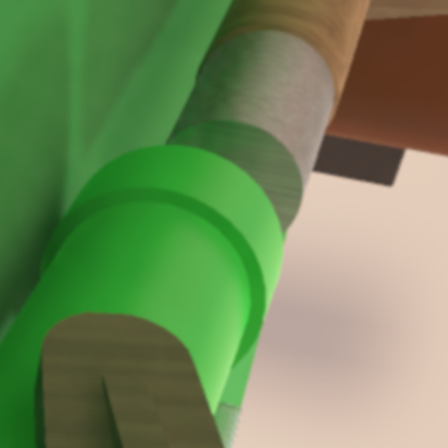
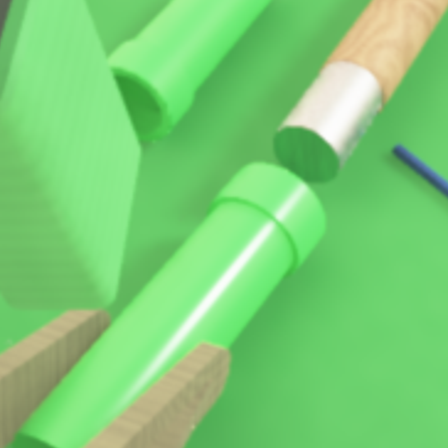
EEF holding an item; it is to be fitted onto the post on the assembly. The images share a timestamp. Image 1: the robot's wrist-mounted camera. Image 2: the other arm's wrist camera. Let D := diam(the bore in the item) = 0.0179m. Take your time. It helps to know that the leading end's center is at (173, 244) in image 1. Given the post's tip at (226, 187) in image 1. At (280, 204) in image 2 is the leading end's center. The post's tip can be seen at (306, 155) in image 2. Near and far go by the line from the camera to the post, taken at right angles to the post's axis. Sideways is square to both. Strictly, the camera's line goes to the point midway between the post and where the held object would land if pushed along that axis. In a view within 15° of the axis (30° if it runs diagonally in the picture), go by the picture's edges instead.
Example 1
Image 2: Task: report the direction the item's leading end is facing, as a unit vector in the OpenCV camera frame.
[0.43, -0.65, 0.63]
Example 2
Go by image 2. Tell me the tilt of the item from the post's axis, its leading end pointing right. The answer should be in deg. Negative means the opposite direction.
4
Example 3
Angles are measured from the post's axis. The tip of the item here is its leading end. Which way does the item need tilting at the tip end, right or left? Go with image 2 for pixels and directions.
Left
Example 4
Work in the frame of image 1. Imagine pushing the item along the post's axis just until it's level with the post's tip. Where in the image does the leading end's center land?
(199, 183)
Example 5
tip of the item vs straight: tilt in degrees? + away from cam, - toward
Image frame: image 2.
-3°
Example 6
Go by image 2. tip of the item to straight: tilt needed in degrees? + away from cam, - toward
+3°
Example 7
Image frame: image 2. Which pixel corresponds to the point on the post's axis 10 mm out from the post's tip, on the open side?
(286, 182)
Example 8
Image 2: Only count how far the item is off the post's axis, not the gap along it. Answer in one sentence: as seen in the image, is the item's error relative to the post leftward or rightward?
Its error is rightward.
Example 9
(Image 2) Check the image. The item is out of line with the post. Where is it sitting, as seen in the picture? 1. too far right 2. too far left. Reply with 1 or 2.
1
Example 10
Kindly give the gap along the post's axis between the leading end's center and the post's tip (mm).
14.2 mm
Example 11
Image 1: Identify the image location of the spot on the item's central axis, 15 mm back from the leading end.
(142, 307)
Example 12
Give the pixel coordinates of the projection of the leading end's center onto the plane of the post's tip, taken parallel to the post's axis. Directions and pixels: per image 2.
(307, 165)
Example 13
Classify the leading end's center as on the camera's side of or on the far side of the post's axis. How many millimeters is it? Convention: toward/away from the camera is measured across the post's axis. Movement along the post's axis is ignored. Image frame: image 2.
far side, 2.5 mm
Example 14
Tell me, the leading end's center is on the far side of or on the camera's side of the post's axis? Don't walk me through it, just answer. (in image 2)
far side
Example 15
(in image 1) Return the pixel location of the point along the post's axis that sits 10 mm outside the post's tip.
(208, 230)
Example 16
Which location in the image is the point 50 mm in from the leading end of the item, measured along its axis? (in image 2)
(142, 372)
